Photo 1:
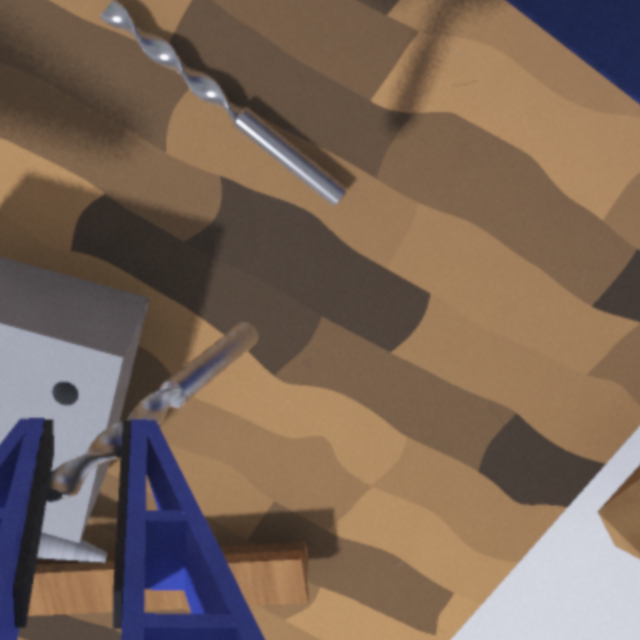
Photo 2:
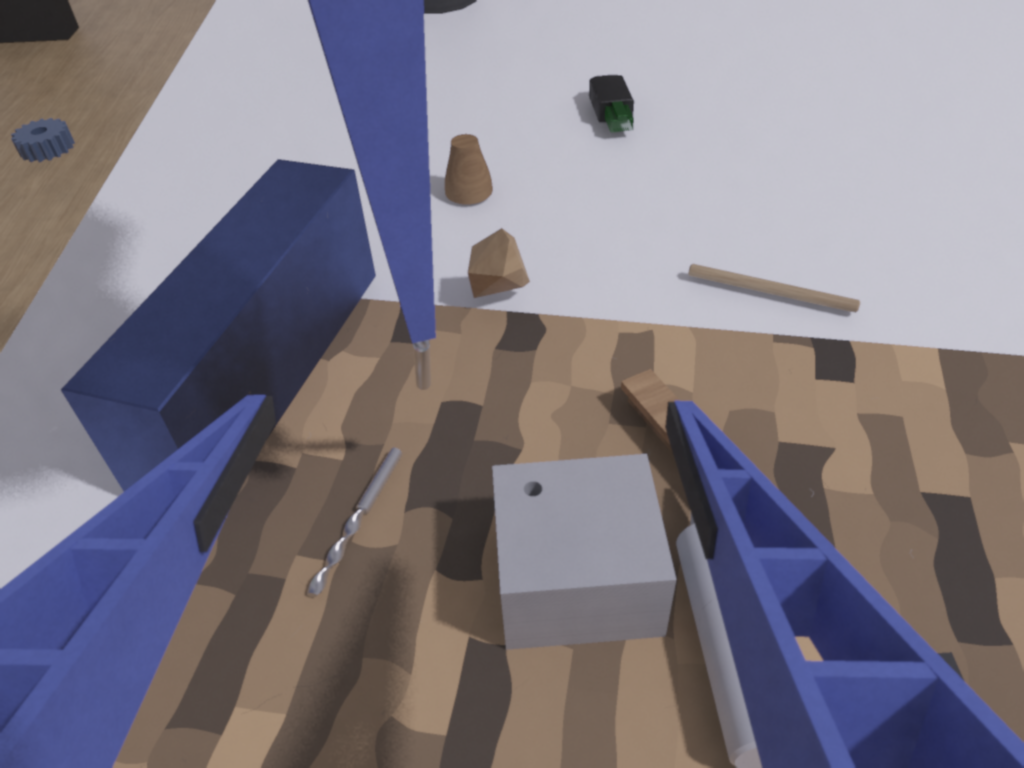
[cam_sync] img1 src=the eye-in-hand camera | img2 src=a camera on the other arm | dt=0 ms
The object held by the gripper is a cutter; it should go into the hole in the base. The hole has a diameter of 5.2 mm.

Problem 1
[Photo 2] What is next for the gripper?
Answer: Tilt the cutter's rear end 4° left and 21° away from the camera, pivoting on its leading end. Shift the cutter 27 mm right and 31 mm toward the camera. Then slide it straight in.
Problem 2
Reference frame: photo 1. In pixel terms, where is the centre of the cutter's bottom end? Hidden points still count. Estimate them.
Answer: (247, 333)
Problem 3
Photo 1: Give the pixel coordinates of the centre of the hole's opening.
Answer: (65, 393)
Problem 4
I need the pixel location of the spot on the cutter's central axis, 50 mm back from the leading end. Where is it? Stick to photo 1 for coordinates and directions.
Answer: (78, 471)
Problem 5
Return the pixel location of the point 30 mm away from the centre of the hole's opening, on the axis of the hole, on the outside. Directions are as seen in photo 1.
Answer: (23, 474)
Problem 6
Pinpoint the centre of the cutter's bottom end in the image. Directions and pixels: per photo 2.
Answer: (423, 383)
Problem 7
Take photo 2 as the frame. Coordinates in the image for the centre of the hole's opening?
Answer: (533, 488)
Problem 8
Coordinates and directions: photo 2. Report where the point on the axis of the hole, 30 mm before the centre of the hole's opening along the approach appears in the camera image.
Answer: (530, 415)
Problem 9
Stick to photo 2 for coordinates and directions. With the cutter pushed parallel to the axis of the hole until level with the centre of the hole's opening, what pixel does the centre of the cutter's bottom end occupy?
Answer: (429, 417)
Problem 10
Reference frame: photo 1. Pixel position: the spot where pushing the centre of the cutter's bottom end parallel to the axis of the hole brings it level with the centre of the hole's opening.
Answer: (254, 300)
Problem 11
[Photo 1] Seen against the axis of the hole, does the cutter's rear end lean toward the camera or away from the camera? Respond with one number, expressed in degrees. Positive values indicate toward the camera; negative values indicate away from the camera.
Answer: -8
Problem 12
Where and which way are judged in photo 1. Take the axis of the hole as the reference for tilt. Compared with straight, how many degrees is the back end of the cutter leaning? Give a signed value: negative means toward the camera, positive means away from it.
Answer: +8°
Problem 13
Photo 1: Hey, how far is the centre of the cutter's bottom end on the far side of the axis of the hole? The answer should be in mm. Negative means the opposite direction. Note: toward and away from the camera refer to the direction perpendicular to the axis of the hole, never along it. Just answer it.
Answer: -32
